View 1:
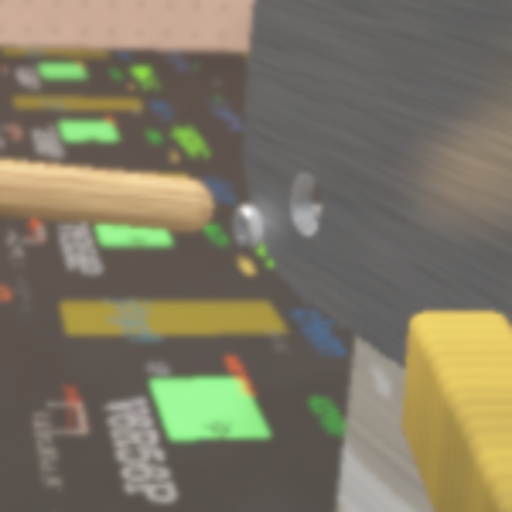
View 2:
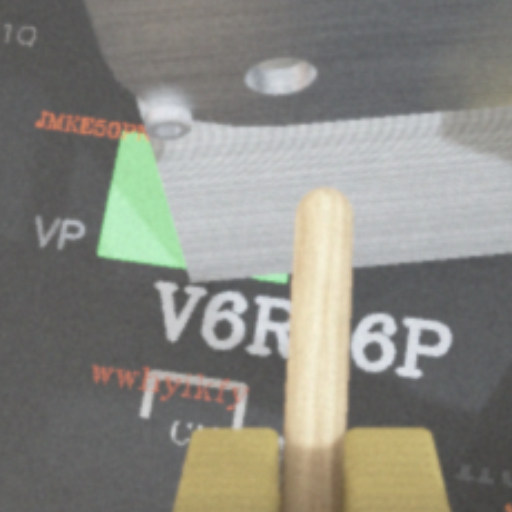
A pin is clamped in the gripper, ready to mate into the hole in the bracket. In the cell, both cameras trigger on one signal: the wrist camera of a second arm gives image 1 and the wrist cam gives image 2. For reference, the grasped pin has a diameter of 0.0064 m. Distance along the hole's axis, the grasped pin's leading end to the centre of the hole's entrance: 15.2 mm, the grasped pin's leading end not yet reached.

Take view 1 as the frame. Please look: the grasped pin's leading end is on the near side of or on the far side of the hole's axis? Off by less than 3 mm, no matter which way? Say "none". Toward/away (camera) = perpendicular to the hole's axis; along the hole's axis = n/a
near side
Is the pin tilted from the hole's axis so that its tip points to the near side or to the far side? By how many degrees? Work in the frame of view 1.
near side, 6°
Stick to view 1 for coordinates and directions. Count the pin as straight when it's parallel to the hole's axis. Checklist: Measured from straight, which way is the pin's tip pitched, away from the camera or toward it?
The tip is pitched 6° toward the camera.
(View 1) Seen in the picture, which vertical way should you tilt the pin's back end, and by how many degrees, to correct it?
Down, 9°
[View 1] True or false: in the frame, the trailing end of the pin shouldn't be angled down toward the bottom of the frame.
False
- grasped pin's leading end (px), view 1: (210, 209)
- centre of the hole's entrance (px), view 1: (305, 203)
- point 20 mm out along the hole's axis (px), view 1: (162, 214)
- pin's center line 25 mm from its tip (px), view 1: (6, 188)
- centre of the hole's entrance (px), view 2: (280, 76)
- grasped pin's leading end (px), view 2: (325, 191)
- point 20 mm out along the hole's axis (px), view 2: (297, 239)
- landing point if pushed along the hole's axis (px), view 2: (312, 67)
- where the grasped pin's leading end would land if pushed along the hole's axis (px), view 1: (320, 201)
